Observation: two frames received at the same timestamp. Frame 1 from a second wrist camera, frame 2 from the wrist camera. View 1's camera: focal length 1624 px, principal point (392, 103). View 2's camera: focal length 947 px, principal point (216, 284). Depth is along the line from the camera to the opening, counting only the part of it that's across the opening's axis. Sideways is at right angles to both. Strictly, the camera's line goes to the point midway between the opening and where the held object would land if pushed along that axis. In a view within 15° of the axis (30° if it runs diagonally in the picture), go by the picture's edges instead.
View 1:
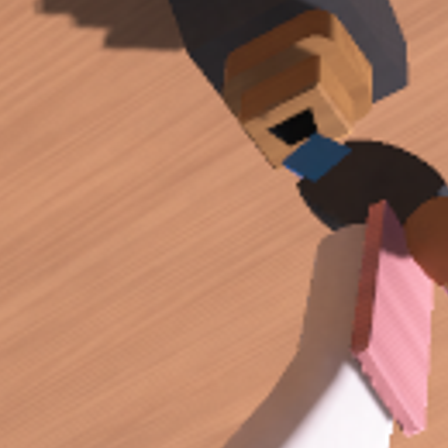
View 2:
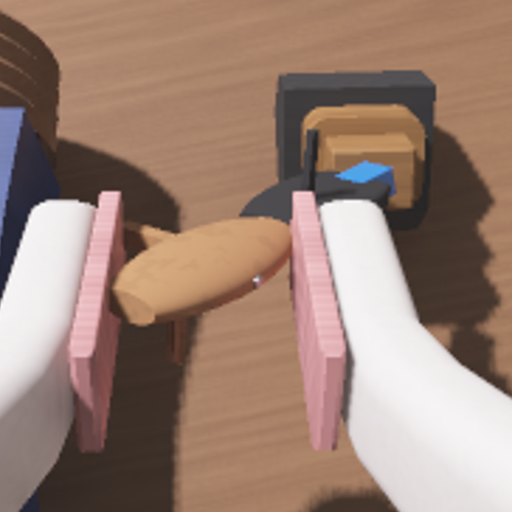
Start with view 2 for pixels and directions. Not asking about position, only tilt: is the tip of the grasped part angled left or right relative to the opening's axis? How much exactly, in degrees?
Right, 29 degrees

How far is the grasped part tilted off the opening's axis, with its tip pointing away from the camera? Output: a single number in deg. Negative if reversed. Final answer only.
+21

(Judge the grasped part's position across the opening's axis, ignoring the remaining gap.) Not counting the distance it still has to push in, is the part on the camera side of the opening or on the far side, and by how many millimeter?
On the camera side, 1.3 mm.
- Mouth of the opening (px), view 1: (296, 128)
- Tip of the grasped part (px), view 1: (303, 157)
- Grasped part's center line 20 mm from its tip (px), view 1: (415, 214)
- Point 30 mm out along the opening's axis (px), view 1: (286, 329)
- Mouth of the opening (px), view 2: (373, 180)
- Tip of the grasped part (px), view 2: (377, 176)
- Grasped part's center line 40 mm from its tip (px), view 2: (136, 302)
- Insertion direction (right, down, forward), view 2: [-0.01, -0.40, 0.92]
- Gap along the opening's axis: 3.2 mm
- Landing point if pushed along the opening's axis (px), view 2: (372, 167)
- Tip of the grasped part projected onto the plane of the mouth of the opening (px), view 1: (304, 138)

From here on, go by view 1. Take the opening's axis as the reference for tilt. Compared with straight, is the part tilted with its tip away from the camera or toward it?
It's tilted with its tip away from the camera.

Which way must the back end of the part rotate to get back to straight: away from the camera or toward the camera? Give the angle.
Away from the camera, 19°
